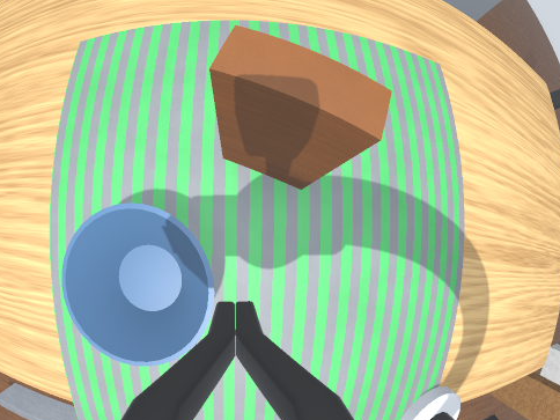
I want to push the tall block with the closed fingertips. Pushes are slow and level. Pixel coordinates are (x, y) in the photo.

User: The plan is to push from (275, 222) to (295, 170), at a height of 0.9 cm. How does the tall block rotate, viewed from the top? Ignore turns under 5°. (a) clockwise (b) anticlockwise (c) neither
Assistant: b
